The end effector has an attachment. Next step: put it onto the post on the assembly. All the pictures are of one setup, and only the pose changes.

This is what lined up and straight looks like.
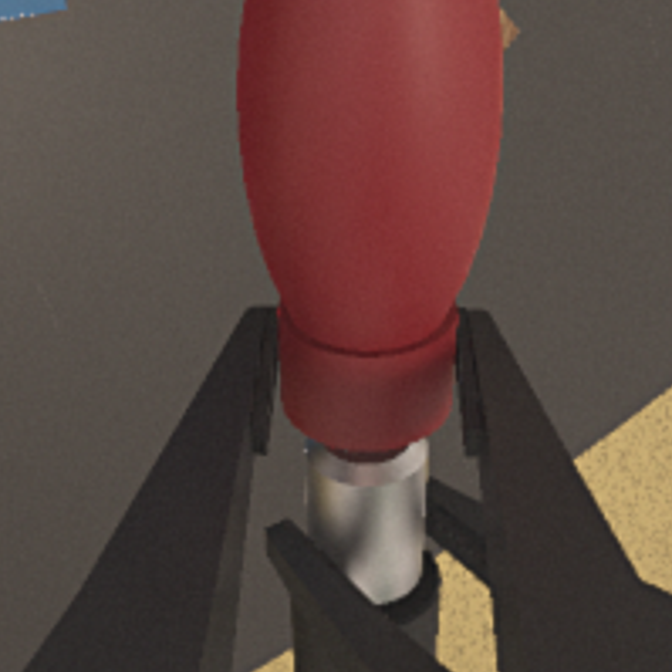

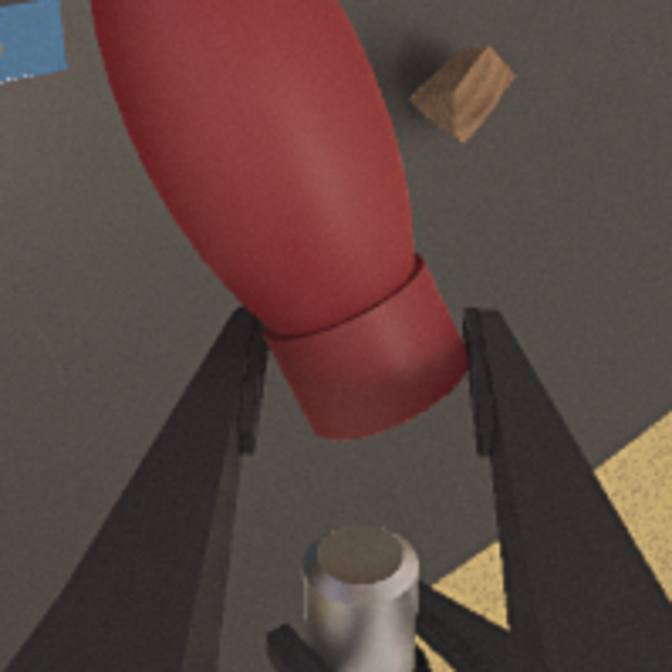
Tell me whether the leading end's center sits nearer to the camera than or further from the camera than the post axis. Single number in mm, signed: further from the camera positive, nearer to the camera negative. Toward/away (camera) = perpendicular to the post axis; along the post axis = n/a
1
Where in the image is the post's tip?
[360, 554]
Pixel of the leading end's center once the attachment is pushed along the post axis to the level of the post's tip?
[387, 550]
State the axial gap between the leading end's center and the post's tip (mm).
28 mm

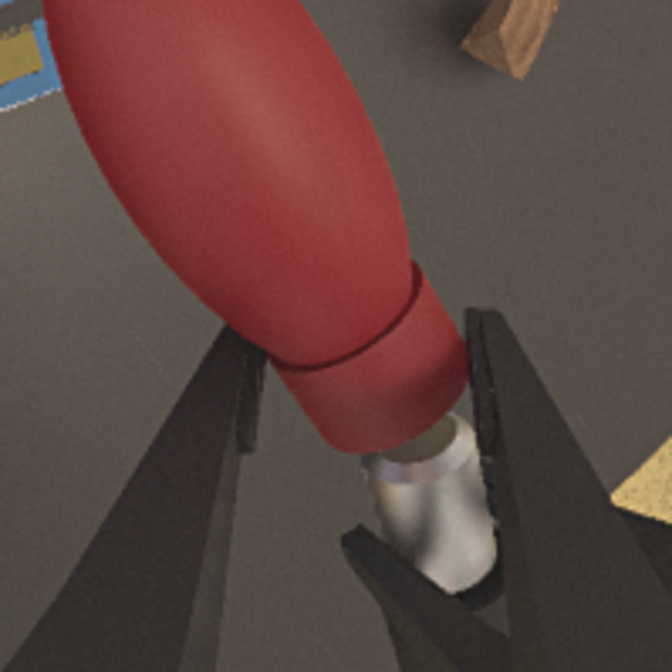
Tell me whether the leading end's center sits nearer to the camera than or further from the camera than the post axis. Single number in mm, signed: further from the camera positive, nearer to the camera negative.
-6
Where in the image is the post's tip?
[414, 434]
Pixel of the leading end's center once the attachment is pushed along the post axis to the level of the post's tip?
[412, 463]
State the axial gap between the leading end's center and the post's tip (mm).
12 mm

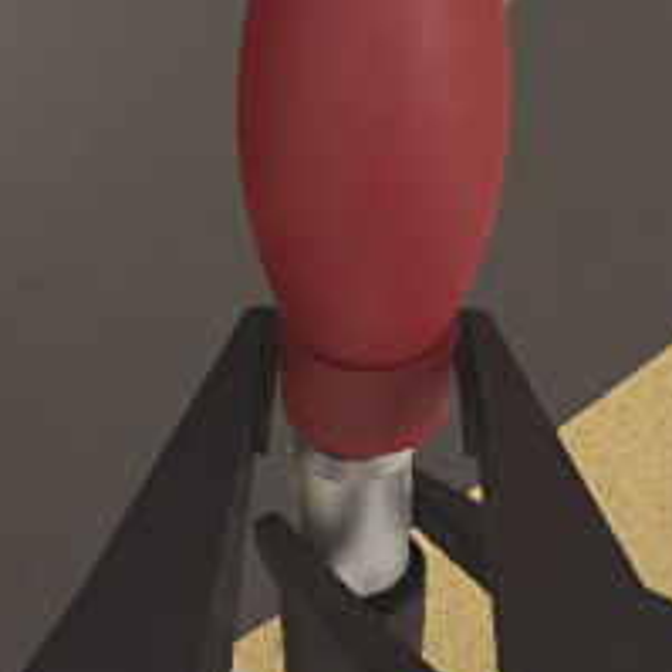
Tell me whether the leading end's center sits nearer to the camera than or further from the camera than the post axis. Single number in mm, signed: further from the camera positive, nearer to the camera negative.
0
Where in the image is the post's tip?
[352, 430]
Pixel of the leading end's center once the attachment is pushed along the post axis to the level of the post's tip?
[365, 430]
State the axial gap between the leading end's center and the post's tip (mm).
6 mm

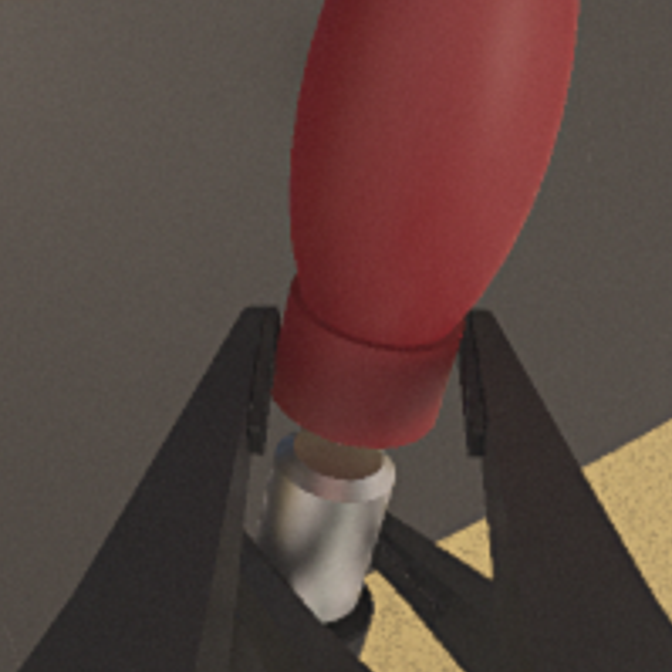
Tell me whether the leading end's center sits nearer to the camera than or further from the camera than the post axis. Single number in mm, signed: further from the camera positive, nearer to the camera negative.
0
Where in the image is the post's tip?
[338, 451]
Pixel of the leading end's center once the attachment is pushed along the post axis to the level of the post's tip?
[338, 452]
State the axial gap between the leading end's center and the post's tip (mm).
9 mm
